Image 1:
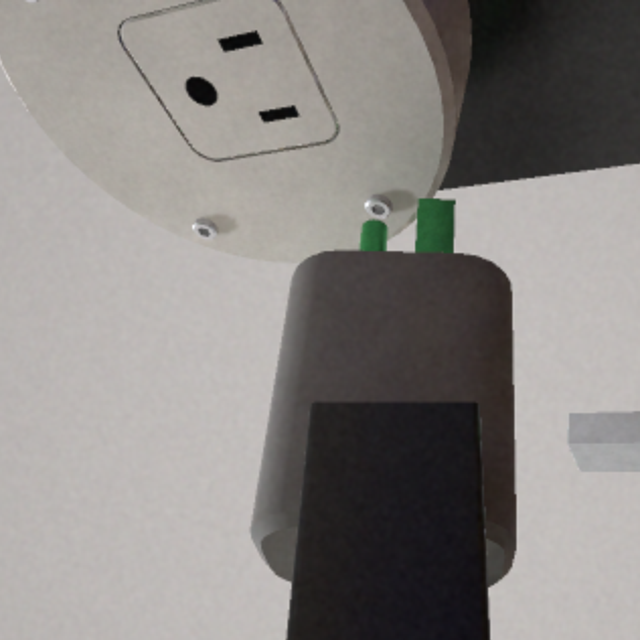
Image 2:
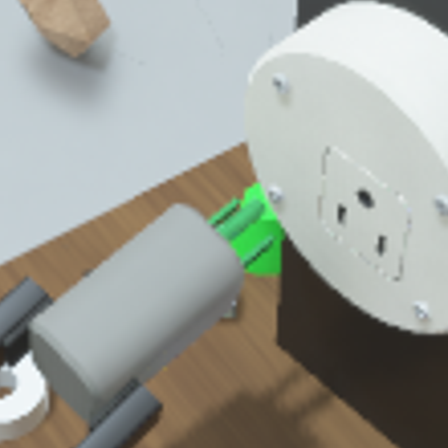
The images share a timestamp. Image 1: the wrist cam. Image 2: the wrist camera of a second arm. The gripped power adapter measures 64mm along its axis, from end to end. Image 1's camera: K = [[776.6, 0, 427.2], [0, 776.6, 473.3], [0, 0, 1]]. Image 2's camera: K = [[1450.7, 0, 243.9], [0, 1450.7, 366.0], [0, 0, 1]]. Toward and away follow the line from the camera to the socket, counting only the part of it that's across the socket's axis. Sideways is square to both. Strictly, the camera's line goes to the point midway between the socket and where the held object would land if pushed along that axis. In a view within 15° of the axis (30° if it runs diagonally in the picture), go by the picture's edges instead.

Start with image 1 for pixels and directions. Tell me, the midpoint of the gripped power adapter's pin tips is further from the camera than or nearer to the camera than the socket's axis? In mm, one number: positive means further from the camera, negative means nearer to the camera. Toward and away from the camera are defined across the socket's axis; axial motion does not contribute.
10.3
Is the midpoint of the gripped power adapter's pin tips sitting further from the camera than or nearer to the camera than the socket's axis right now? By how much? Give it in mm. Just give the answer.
10.3 mm further
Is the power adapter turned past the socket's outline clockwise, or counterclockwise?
clockwise
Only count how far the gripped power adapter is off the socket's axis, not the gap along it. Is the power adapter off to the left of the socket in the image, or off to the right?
It's off to the right.
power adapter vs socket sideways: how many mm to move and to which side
34.3 mm, left
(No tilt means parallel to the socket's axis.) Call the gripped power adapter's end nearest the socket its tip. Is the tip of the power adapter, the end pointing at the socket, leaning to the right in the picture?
No
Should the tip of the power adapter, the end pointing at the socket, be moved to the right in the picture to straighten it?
Yes
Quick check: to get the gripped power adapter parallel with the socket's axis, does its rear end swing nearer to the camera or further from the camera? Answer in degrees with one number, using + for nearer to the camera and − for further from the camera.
-4
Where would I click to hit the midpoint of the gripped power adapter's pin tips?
(407, 228)
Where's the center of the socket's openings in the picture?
(232, 85)
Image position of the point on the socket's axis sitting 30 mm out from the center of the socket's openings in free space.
(174, 224)
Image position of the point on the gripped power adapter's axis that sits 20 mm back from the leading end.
(401, 315)
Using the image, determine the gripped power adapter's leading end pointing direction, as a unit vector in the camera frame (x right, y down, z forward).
[0.04, -0.87, 0.49]
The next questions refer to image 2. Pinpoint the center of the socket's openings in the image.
(363, 215)
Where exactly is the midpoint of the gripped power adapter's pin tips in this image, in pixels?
(257, 213)
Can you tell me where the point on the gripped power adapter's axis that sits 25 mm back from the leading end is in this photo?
(183, 275)
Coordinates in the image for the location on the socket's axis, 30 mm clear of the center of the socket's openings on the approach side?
(269, 286)
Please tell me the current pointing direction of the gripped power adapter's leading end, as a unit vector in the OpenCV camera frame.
[0.72, -0.63, 0.29]
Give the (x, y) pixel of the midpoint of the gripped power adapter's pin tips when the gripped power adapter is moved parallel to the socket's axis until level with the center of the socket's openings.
(270, 203)
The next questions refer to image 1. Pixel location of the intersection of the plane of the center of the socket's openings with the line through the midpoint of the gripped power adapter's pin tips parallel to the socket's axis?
(412, 208)
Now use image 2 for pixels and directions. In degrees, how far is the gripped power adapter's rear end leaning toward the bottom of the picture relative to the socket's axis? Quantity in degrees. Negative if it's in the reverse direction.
4
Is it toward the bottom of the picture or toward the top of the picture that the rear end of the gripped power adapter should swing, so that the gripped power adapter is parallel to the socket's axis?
Up
